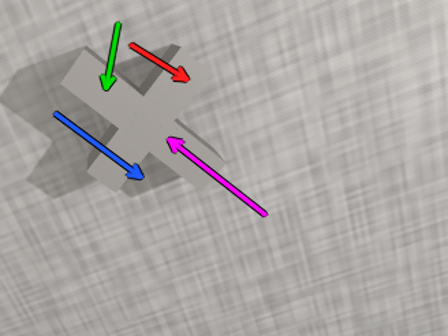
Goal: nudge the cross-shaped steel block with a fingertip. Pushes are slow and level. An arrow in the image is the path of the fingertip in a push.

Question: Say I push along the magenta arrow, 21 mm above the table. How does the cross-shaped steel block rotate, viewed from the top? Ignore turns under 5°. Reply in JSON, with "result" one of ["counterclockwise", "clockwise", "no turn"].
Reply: {"result": "no turn"}
